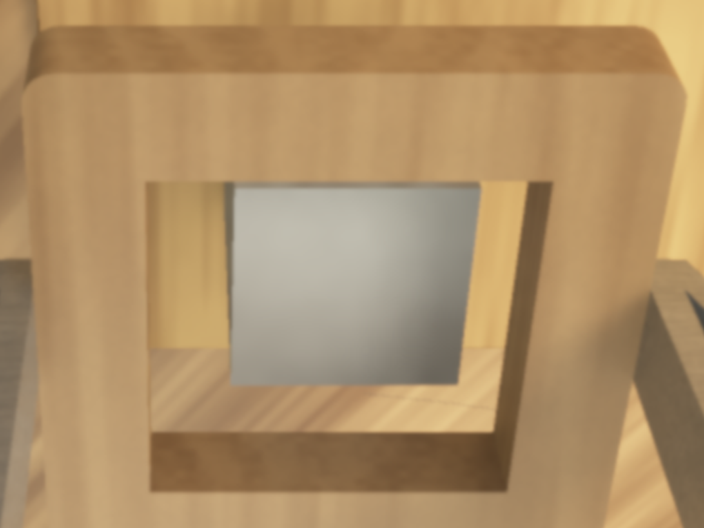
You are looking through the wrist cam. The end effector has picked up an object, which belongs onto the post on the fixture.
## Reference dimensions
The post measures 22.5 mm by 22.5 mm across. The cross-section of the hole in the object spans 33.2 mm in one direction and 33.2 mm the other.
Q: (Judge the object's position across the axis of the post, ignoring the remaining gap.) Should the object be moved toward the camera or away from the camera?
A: away from the camera

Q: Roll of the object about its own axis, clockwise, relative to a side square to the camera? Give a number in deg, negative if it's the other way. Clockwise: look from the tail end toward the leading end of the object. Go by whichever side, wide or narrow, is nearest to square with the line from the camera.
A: 9

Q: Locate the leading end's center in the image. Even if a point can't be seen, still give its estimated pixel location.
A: (330, 289)

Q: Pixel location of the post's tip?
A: (351, 291)

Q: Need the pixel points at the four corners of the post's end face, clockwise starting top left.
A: (234, 188), (481, 188), (458, 385), (230, 385)

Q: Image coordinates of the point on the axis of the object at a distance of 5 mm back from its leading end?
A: (334, 320)

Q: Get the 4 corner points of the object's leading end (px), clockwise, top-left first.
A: (28, 24), (666, 23), (578, 506), (56, 506)

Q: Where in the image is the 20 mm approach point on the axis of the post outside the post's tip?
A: (369, 421)

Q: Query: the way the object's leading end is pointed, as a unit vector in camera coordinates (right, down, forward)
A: [0.00, -0.59, 0.81]

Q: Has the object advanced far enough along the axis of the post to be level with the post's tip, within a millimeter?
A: no

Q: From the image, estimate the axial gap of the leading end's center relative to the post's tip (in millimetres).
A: 5 mm

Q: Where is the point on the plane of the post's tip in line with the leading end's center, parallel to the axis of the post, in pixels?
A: (326, 258)

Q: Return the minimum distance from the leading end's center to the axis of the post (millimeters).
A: 4 mm
